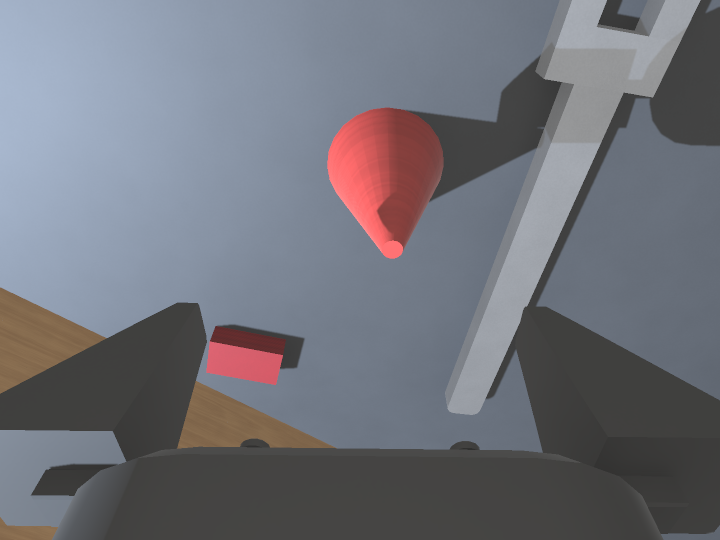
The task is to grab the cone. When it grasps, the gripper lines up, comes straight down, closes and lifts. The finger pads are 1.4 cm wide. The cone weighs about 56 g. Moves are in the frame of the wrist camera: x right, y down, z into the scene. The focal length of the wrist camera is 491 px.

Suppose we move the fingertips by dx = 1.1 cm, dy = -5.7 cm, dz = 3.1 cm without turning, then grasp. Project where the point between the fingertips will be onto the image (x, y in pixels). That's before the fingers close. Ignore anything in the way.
[392, 142]

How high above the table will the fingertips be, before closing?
5.4 cm

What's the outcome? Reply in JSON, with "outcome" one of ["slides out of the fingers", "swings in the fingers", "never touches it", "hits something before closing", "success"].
{"outcome": "never touches it"}
